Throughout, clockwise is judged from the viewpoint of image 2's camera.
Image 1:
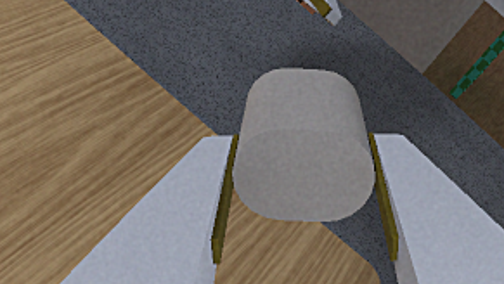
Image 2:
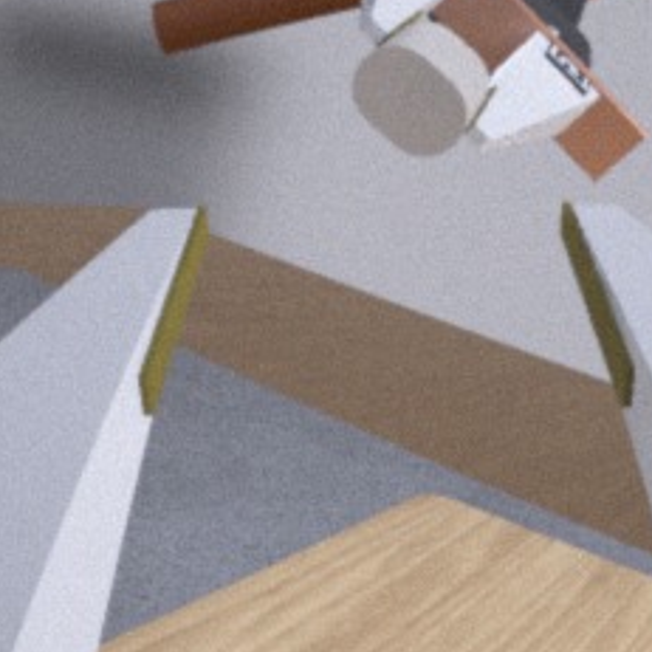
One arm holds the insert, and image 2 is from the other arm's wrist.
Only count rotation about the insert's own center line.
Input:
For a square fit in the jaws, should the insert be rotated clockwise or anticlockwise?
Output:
Clockwise

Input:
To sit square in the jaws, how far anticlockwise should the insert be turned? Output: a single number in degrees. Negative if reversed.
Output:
-4
